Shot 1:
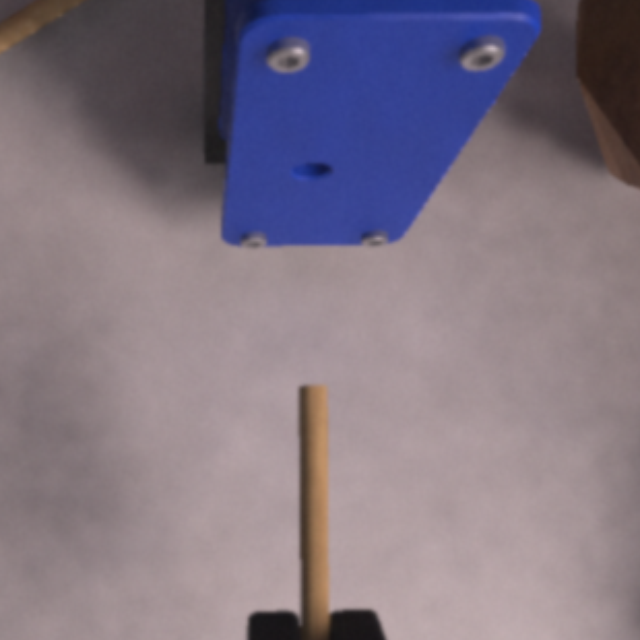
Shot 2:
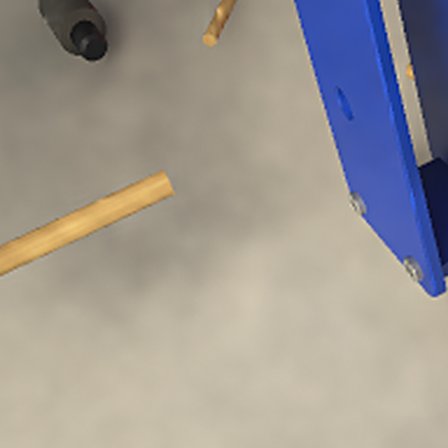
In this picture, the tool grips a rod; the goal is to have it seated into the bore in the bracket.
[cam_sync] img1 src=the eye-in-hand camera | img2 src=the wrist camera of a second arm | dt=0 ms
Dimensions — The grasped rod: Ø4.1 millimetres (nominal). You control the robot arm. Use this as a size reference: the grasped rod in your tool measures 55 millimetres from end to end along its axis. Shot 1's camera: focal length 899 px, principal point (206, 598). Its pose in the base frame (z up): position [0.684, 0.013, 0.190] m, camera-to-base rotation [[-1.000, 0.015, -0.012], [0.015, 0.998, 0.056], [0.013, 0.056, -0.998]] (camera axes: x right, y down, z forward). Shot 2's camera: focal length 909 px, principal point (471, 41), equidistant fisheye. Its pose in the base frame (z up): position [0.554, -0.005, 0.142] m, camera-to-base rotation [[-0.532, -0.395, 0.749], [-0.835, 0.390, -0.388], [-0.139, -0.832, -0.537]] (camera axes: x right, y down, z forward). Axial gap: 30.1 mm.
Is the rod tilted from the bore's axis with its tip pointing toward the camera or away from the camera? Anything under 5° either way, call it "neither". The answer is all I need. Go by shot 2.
neither
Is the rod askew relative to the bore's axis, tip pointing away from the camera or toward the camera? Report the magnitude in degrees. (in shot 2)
0°
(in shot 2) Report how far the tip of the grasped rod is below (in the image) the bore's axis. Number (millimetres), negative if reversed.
0
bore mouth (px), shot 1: (311, 171)
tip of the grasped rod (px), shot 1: (312, 387)
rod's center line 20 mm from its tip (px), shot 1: (314, 528)
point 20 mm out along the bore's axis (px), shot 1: (312, 316)
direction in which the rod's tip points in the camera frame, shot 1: [-0.01, -1.00, -0.06]
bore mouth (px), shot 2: (343, 103)
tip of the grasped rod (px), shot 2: (169, 181)
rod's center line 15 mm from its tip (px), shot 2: (80, 223)
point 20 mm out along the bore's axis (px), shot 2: (229, 157)
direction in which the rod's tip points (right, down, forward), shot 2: [0.83, -0.39, 0.39]
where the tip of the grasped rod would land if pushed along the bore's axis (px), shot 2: (342, 101)
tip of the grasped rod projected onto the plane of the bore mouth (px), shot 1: (311, 170)
